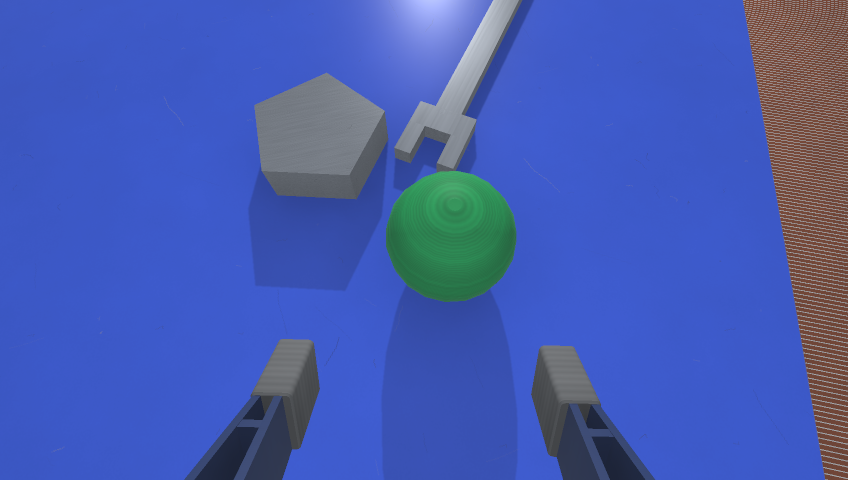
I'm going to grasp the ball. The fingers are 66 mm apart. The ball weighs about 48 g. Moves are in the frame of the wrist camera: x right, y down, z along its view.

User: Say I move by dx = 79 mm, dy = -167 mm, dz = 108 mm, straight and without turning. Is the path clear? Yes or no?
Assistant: No

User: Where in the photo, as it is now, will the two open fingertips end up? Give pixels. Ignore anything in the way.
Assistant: (505, 15) and (621, 17)

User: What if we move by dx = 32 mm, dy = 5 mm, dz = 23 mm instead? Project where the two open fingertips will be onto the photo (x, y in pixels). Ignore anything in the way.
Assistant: (421, 359) and (605, 363)

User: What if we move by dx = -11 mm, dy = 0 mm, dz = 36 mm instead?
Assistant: (314, 337) and (481, 341)
